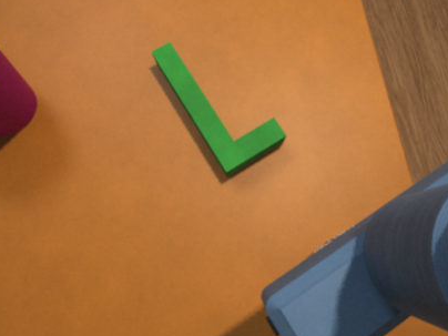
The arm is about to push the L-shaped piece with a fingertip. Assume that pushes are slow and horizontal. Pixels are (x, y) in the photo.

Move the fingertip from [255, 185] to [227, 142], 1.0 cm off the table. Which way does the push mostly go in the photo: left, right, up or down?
up

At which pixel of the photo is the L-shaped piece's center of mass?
[212, 116]

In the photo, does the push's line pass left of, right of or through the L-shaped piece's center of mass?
Through it

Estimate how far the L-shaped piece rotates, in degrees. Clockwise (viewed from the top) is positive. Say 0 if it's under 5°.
0
